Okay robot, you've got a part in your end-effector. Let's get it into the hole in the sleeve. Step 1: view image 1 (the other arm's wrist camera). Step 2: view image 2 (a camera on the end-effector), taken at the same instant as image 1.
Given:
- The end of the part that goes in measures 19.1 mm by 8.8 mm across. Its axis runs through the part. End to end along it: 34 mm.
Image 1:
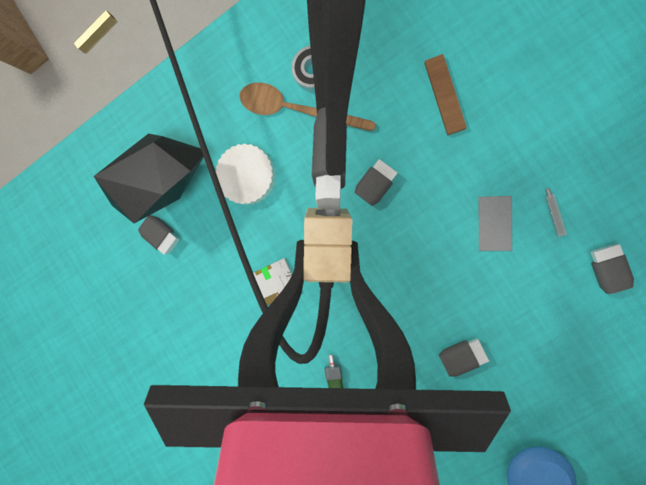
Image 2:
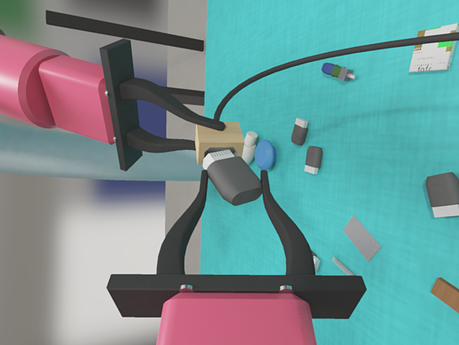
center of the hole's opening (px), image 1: (327, 212)
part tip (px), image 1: (328, 204)
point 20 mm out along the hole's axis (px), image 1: (329, 159)
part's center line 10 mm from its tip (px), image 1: (329, 178)
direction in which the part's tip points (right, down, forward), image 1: [-0.04, 0.99, -0.14]
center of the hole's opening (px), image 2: (220, 153)
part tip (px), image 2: (217, 157)
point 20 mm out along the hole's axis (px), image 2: (225, 175)
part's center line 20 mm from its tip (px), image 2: (234, 178)
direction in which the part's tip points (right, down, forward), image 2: [-0.47, -0.63, 0.62]
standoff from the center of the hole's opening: 3 mm
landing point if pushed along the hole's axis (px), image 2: (217, 153)
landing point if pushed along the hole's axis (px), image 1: (328, 213)
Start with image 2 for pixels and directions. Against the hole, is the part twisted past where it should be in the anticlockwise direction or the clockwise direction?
clockwise
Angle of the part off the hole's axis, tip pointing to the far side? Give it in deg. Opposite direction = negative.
-6
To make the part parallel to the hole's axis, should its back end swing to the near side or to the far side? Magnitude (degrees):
6° to the near side
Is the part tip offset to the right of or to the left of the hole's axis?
left
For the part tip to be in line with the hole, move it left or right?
right
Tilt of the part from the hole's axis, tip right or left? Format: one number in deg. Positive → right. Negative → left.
-20
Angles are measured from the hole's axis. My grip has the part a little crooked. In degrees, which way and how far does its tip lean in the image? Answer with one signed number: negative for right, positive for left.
20°
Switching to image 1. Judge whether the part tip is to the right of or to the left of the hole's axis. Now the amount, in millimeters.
0 mm
